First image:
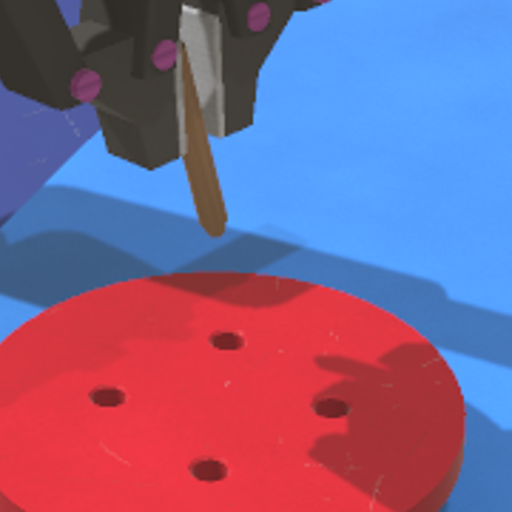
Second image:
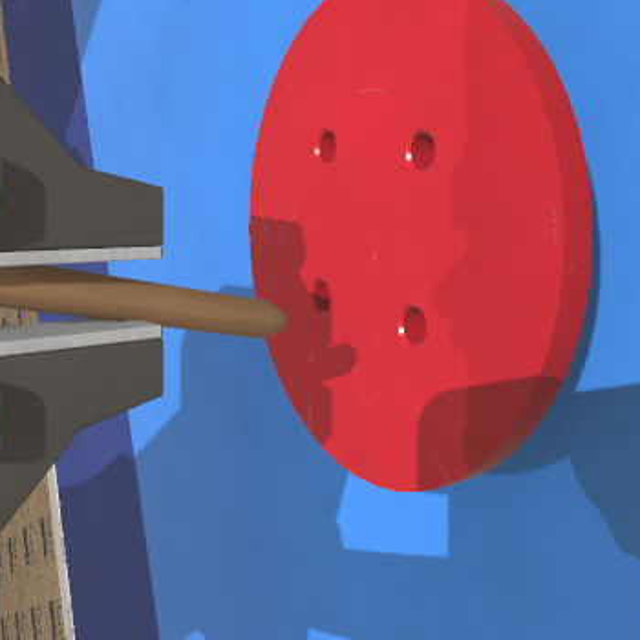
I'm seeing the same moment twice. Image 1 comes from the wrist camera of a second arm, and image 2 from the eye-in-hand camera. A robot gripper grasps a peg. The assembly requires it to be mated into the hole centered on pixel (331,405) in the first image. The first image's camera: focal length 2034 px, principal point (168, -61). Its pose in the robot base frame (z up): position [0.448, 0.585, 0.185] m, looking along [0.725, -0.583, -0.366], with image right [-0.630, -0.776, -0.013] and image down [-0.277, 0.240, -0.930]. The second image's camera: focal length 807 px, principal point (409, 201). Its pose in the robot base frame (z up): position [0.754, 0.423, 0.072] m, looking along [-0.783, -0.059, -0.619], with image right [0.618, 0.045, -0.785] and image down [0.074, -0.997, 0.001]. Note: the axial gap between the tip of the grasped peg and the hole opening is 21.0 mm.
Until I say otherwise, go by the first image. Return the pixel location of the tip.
(216, 232)

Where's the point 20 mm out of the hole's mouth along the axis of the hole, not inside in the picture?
(333, 294)

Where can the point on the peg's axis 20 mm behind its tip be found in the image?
(190, 129)

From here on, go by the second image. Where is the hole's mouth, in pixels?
(319, 296)

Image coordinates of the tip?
(280, 321)

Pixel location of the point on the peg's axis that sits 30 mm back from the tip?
(34, 287)

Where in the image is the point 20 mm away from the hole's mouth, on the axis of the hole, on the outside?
(205, 306)

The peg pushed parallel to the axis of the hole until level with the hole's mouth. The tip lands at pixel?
(411, 307)

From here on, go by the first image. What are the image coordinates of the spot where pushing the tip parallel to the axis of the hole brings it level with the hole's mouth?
(217, 345)

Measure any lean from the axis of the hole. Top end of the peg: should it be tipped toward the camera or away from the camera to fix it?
away

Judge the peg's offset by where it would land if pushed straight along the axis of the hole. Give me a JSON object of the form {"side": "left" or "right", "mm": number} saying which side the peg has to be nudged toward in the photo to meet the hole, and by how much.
{"side": "right", "mm": 18.3}

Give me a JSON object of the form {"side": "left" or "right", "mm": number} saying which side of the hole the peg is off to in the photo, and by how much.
{"side": "left", "mm": 18.3}

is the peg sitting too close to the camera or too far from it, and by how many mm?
too far from the camera, 16.5 mm

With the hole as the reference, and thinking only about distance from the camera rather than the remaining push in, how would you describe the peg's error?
Further from the camera than the target

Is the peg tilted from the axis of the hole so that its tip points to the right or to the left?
Right

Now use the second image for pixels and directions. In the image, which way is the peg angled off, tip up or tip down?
Tip down

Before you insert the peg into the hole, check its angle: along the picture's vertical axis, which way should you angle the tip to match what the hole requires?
Up
